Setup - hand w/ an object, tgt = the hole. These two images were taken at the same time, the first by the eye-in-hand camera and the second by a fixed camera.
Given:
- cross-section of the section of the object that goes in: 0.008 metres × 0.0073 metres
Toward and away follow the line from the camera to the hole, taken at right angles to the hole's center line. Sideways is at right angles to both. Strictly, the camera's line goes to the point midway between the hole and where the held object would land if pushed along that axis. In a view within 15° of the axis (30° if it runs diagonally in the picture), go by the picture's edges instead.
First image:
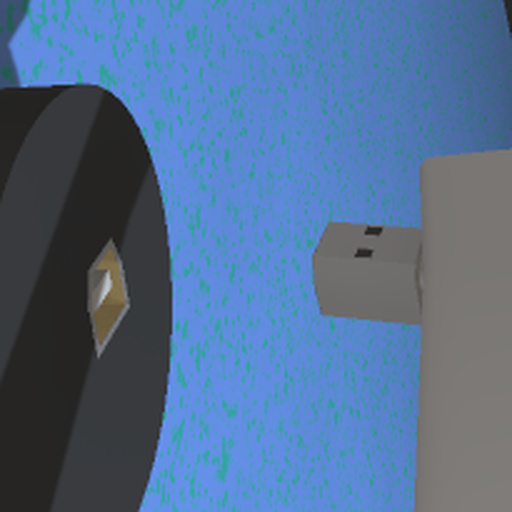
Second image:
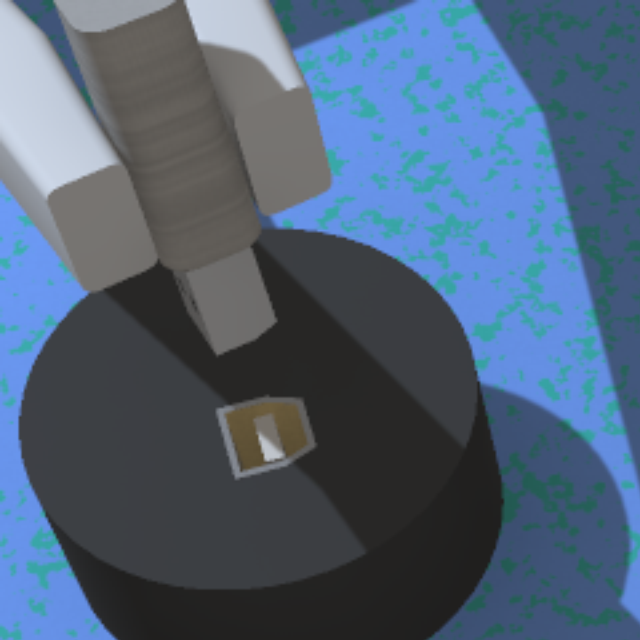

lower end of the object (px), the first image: (325, 264)
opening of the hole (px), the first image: (107, 293)
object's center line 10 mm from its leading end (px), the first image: (412, 271)
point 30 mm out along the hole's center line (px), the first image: (371, 288)
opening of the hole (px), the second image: (267, 433)
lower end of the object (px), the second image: (235, 322)
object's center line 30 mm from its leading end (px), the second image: (152, 91)
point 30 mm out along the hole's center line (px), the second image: (207, 260)
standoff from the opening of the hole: 24.3 mm
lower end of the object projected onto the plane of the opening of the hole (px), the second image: (282, 458)
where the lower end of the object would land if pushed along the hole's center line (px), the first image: (117, 268)

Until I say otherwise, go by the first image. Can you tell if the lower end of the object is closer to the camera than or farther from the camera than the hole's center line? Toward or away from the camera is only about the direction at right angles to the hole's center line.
farther

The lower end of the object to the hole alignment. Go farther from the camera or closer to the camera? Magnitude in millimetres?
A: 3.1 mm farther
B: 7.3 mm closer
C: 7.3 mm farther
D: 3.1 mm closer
D

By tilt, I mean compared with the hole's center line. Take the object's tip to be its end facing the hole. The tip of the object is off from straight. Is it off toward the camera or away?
away

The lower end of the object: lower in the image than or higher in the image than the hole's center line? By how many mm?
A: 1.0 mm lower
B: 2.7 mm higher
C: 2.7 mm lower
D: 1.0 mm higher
B

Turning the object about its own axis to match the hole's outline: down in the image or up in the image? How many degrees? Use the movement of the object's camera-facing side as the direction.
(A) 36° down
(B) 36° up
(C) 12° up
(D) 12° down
C

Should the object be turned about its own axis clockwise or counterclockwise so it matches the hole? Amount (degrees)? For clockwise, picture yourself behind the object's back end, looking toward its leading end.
clockwise, 12°

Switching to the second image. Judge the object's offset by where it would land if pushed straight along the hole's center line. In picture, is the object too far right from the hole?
Yes

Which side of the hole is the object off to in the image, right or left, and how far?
Right, 0.6 mm
